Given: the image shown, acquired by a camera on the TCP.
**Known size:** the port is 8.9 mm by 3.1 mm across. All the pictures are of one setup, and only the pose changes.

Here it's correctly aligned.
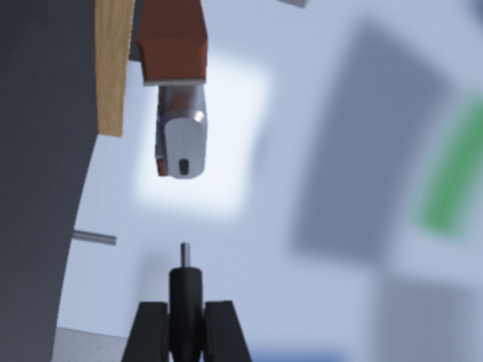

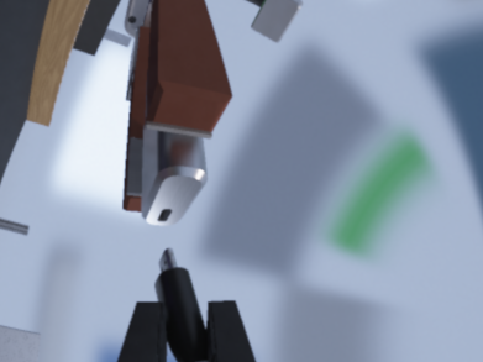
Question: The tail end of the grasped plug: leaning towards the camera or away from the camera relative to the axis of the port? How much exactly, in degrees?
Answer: towards, 13 degrees
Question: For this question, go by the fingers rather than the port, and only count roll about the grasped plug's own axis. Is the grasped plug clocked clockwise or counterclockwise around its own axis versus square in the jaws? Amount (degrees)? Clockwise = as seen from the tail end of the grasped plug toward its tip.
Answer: clockwise, 20 degrees
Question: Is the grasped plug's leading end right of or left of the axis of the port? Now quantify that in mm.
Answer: 0.0 mm
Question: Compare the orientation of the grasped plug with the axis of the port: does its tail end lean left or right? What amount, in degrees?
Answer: right, 11 degrees
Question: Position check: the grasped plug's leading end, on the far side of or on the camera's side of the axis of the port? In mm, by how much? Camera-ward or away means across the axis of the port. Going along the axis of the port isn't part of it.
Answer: 0.0 mm
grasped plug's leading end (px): (165, 255)
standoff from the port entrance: 12.5 mm

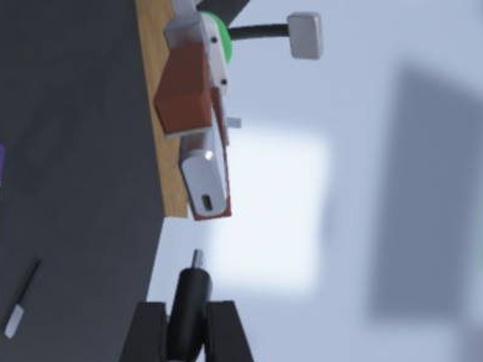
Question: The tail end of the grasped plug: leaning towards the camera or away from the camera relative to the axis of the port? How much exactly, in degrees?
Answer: 0 degrees
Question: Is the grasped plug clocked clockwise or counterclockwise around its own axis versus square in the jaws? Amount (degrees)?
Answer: counterclockwise, 12 degrees
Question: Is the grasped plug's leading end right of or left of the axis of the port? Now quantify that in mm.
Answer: left, 1.8 mm
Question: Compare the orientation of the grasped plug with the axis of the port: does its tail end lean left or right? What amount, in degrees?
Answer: left, 7 degrees
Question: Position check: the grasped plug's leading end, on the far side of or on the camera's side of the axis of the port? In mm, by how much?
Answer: camera's side, 7.3 mm
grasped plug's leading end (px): (200, 257)
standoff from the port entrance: 29.1 mm

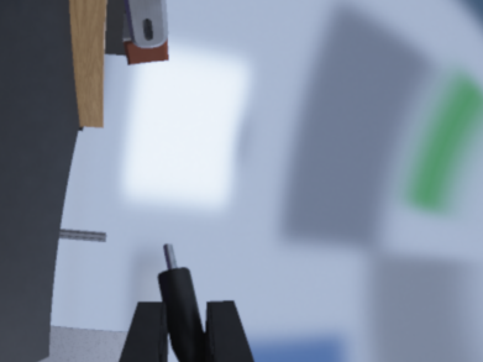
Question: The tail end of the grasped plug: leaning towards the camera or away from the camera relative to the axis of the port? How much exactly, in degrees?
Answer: away, 1 degree
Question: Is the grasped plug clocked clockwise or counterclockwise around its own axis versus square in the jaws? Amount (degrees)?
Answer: counterclockwise, 3 degrees
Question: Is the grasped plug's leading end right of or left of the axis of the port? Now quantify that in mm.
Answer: right, 1.4 mm
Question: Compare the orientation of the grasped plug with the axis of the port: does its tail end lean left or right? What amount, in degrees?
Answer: right, 7 degrees
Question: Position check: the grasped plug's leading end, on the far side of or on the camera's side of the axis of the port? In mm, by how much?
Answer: far side, 24.3 mm
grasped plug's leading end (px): (168, 248)
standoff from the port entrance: 67.4 mm

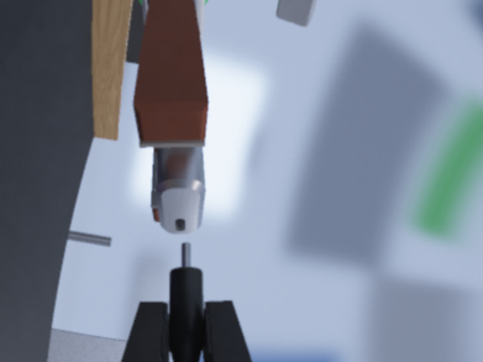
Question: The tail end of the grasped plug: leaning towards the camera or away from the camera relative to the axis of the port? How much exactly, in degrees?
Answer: 0 degrees
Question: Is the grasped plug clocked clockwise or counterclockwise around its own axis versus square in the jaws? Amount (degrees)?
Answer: 0 degrees
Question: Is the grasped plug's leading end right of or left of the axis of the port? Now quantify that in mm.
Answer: right, 1.6 mm
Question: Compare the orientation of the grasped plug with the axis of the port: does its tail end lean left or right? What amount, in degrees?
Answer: 0 degrees
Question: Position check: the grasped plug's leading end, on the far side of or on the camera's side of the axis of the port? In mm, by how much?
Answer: camera's side, 8.3 mm
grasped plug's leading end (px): (186, 247)
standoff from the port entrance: 10.5 mm

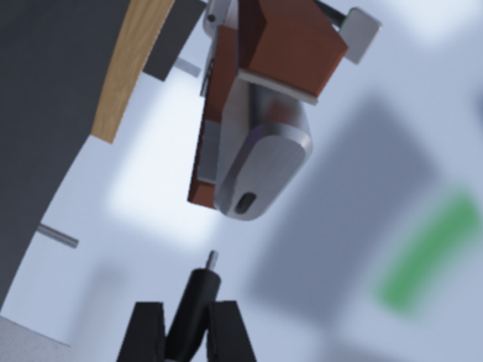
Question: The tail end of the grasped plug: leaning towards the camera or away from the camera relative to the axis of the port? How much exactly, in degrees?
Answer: towards, 7 degrees
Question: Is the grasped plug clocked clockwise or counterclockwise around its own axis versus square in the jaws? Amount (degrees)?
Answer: clockwise, 9 degrees
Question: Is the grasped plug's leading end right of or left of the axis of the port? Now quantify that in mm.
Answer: left, 6.8 mm
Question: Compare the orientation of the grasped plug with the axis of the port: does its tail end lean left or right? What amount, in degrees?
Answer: left, 9 degrees
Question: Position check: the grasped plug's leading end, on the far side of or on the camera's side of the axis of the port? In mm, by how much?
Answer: far side, 20.8 mm
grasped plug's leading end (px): (212, 257)
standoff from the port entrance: 3.9 mm

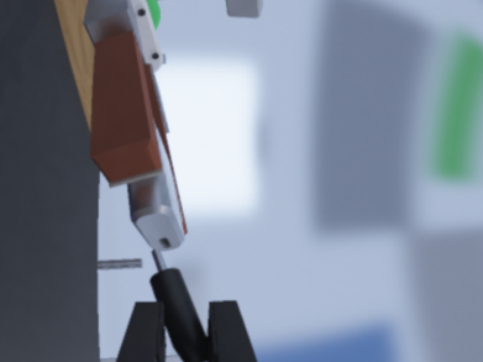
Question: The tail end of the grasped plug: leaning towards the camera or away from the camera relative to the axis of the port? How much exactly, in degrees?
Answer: towards, 3 degrees
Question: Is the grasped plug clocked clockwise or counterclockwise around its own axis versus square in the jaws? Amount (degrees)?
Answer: counterclockwise, 2 degrees
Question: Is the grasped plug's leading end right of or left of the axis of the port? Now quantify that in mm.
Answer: left, 3.1 mm
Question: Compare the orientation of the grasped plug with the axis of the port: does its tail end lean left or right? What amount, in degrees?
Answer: right, 10 degrees
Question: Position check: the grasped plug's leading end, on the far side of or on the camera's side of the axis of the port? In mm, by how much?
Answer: camera's side, 18.9 mm
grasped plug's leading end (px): (156, 254)
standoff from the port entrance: 11.7 mm

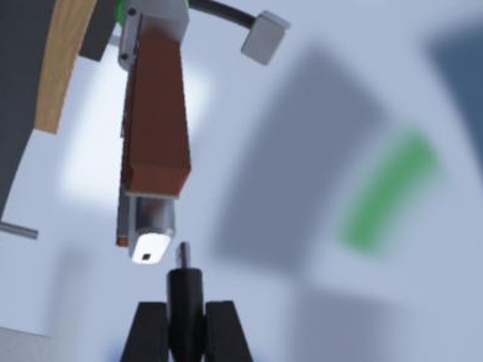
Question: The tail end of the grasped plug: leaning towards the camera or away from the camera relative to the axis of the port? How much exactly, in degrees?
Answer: away, 4 degrees
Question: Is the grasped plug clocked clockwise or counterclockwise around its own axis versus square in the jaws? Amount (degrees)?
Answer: clockwise, 13 degrees
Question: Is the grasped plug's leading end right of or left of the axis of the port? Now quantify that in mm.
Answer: right, 11.0 mm
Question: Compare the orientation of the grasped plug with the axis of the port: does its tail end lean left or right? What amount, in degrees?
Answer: 0 degrees
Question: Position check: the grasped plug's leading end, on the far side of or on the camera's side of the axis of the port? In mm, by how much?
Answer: camera's side, 29.8 mm
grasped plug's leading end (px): (182, 245)
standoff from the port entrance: 7.4 mm
